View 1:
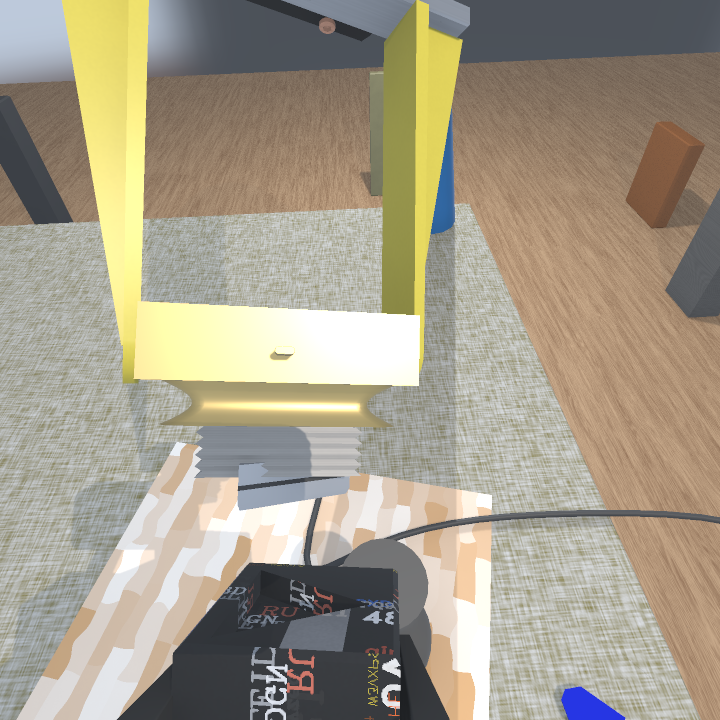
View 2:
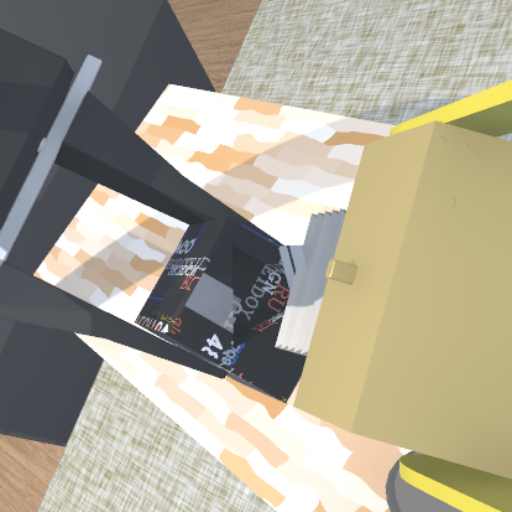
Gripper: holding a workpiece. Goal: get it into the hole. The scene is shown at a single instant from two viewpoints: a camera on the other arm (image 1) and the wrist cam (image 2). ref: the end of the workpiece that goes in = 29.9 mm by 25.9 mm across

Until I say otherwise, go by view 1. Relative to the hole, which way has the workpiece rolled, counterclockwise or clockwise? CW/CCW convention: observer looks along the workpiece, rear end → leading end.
Counterclockwise

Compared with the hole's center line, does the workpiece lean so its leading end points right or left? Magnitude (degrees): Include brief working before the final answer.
Leading end at (278, 494)
30 mm back along its center line: (282, 370)
If it were straight, that would be at (282, 370)
The difference has a component of 0.6 px right
At about 4.12 px/mm, that's 0.6 / 4.12 = 0.1 mm
Its rear end leans asin(0.1 / 30) = 0° that way
=> 0 deg

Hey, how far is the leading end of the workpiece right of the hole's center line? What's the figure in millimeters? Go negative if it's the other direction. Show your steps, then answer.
Leading end at (278, 494), hole at (282, 600)
Gap along the axis ≈ 25.1 mm
Pushed straight in, it lands at (275, 601)
Its miss has a component of 6.7 px left
Scale that way ≈ 4.24 px/mm
Offset = 6.7 / 4.24 = 1.6 mm
=> -1.6
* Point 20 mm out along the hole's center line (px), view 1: (284, 515)
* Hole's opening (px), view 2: (264, 293)
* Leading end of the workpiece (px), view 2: (321, 291)
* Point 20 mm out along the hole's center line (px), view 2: (308, 296)
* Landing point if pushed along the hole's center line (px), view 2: (264, 288)
